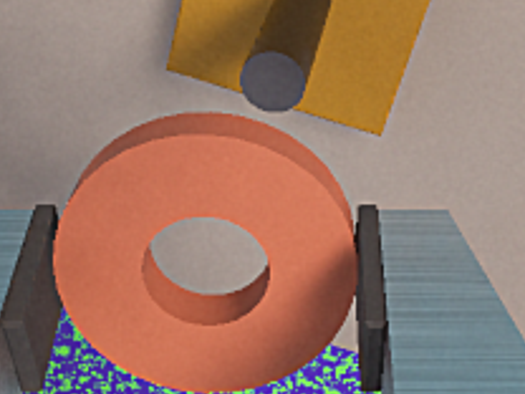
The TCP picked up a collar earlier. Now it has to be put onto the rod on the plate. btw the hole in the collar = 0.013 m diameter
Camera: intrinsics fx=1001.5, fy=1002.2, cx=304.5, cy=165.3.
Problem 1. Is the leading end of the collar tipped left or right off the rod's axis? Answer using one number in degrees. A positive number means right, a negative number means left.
-6
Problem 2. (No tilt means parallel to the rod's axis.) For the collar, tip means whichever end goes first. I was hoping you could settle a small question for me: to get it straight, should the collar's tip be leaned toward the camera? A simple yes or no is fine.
Yes
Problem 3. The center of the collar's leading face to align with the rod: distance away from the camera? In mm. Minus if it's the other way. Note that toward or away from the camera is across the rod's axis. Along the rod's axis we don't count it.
+1.0
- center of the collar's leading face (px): (210, 243)
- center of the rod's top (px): (272, 82)
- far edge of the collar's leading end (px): (170, 353)
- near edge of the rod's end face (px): (283, 54)
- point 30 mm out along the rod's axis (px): (233, 187)
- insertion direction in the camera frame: [0.13, -0.49, 0.86]
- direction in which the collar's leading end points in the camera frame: [0.00, -0.45, 0.90]
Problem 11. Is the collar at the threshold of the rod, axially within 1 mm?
no
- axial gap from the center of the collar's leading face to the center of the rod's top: 43.4 mm
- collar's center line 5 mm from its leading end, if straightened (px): (200, 270)
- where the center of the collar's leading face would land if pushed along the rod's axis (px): (273, 77)
